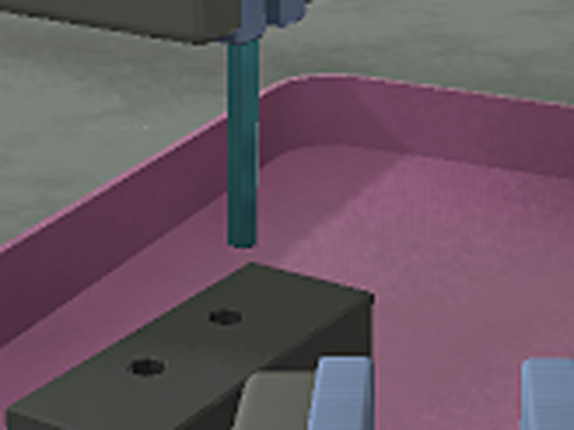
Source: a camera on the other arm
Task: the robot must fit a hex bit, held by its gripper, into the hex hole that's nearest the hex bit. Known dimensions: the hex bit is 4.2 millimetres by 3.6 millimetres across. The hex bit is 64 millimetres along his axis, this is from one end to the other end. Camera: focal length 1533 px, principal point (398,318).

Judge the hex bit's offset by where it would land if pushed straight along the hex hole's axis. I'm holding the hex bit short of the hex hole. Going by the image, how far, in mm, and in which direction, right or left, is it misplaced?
2.1 mm, right
